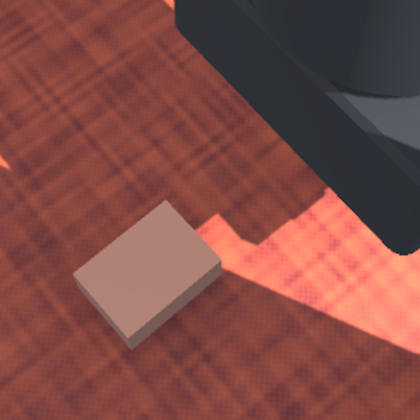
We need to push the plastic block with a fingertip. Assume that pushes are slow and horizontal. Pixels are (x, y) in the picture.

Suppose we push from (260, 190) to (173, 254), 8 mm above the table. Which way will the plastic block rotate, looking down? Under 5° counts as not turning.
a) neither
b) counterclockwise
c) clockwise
a
